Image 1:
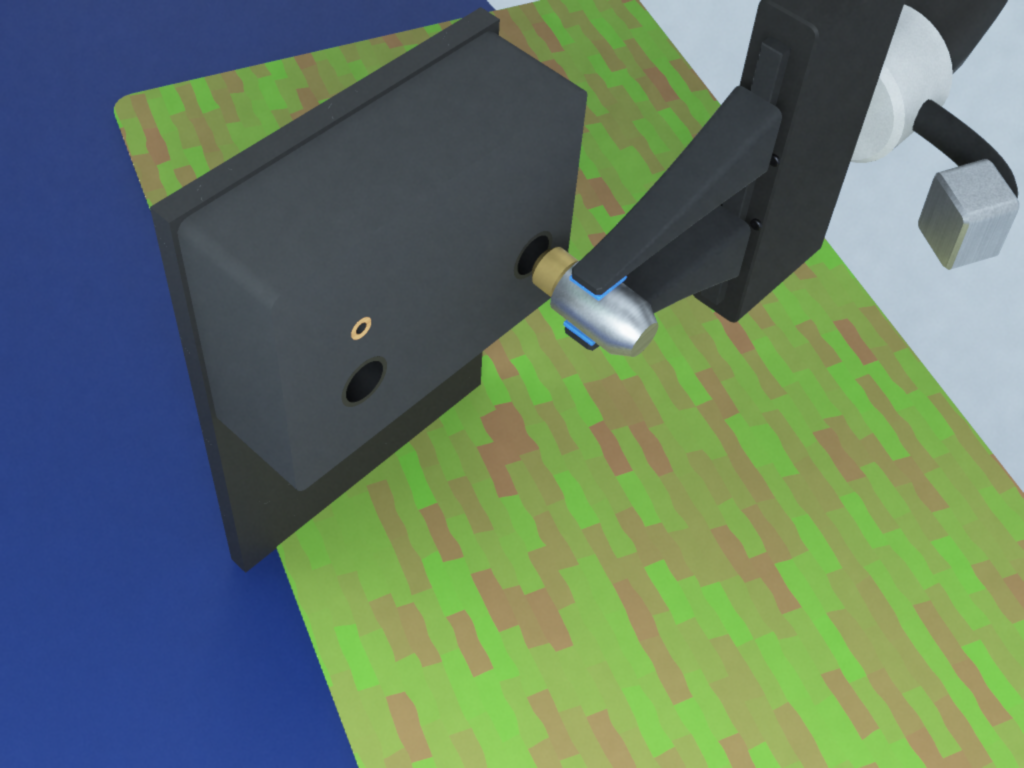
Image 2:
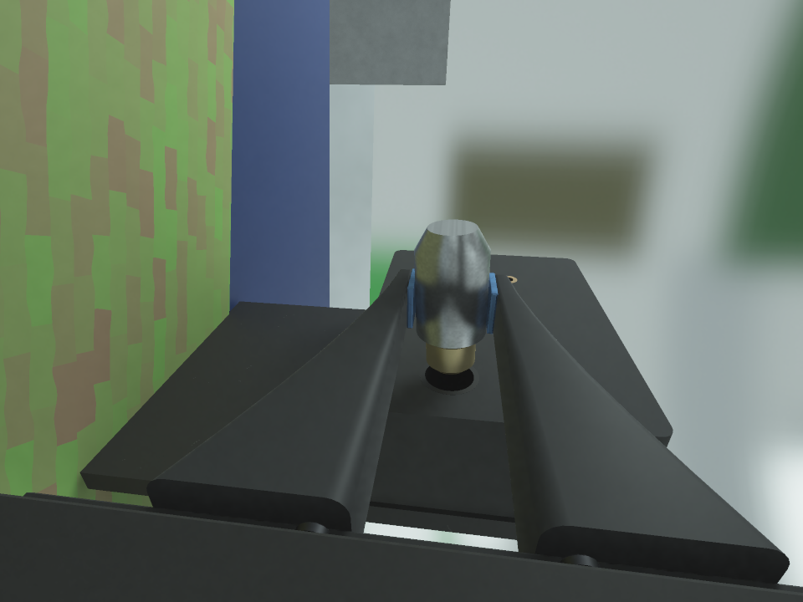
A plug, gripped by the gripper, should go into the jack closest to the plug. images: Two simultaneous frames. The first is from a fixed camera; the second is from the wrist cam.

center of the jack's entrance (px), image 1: [533, 255]
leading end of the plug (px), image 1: [542, 262]
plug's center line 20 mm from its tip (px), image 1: [583, 293]
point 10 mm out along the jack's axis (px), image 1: [553, 269]
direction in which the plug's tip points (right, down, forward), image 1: [-0.72, -0.59, 0.36]
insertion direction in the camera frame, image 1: [-0.72, -0.57, 0.40]
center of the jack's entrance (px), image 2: [449, 375]
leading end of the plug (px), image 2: [450, 364]
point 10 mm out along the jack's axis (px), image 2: [451, 351]
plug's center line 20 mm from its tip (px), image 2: [451, 313]
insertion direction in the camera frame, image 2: [0.00, 0.88, 0.48]
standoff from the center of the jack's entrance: 4.8 mm
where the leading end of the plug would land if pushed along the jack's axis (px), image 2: [449, 375]
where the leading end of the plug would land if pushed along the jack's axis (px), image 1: [533, 255]

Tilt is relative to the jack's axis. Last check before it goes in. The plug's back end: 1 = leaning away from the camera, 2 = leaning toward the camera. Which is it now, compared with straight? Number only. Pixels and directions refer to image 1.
1

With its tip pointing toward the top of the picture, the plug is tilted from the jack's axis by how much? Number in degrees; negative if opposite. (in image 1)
1

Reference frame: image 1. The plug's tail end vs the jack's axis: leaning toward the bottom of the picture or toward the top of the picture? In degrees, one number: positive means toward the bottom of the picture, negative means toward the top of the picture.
1

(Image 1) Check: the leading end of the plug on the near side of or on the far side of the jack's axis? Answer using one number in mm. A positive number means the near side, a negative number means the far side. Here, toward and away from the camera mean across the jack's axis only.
0.0
